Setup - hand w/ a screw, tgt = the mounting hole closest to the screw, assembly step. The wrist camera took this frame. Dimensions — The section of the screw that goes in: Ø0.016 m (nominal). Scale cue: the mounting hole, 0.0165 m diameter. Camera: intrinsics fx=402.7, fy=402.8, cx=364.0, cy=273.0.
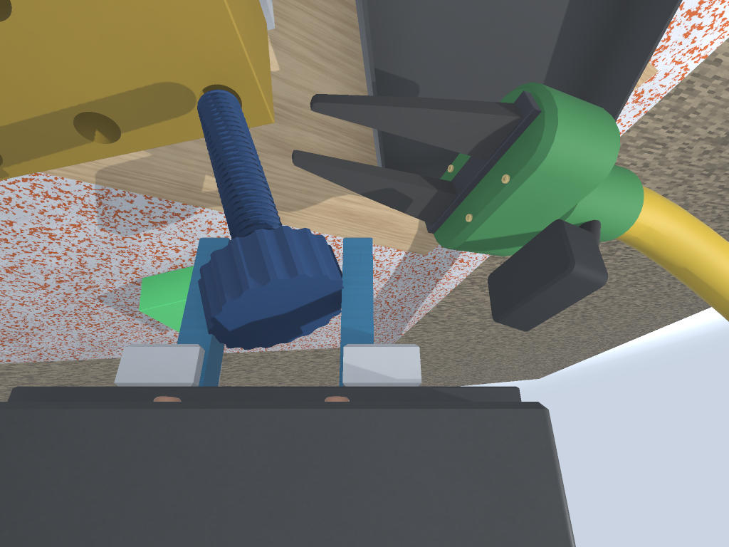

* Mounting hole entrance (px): [220, 102]
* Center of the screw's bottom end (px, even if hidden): [218, 107]
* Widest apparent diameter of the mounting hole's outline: 44 px
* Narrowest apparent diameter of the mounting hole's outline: 33 px
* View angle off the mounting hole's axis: 39°
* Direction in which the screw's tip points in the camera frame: [-0.36, -0.81, 0.47]
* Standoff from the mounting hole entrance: 0.0122 m
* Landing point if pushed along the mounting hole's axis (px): [219, 86]

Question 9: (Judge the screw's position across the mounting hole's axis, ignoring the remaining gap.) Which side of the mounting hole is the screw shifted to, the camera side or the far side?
The camera side, 7.4 mm.

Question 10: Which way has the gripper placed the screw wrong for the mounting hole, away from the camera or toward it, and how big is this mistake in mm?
Toward the camera, 7.4 mm.

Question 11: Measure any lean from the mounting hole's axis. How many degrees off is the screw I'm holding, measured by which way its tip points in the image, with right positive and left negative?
-11°

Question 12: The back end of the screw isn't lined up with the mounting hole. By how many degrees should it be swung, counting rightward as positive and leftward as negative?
-11°

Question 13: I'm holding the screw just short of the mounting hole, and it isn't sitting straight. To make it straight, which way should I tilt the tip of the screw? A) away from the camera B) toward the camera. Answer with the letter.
B

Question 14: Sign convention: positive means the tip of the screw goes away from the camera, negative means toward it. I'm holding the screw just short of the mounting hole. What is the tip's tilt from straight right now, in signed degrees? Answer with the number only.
5
